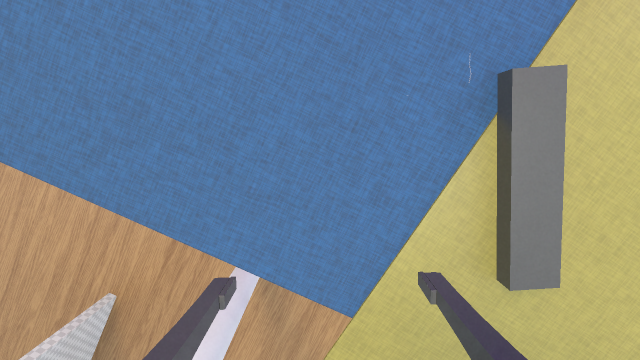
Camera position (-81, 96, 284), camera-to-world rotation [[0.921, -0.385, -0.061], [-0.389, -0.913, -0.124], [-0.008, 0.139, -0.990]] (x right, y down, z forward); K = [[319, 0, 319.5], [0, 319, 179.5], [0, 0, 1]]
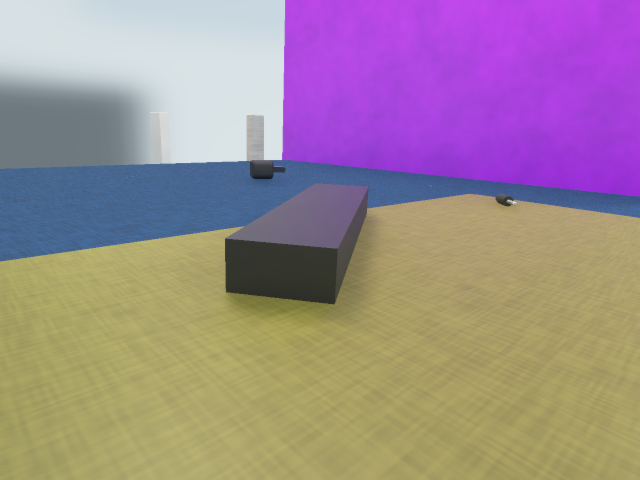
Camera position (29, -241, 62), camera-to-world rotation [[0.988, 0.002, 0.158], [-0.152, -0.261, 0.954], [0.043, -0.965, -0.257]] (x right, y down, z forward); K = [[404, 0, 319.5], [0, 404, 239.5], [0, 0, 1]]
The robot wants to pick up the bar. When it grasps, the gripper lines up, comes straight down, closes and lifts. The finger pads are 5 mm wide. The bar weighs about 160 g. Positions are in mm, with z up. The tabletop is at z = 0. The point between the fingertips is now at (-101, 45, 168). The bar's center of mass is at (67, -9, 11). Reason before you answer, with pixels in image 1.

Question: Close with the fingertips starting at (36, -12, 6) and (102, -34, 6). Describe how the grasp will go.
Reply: Open fingertips: (492, 196) and (571, 191)
Their height above the table: 6 mm
Way in: clear.
The fingers overlap it by 15 mm from their tips.
Width at the pads: 43 mm
Once gripped, the pads press on it head-on.
Weight: about 160 g
Center of mass: (528, 181), 12 mm horizontally from the middle of where it's gripped
The pads can hold that.
Answer: It's held firmly, and lifts cleanly.
